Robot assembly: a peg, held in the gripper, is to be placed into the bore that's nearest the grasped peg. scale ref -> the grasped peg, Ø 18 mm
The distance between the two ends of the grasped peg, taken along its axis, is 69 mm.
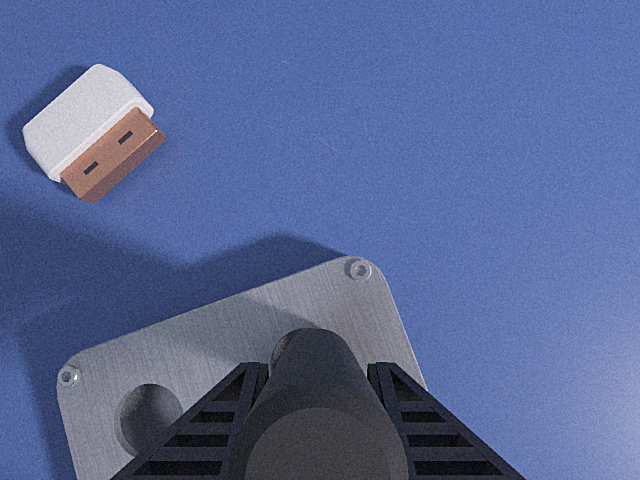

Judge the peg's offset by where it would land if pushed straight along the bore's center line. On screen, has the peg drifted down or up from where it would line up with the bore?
Up

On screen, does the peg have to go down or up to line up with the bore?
Down

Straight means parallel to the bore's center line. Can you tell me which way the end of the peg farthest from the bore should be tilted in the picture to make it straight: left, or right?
Left

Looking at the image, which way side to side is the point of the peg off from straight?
Left

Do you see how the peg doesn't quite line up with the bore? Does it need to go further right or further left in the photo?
It needs to go further left.
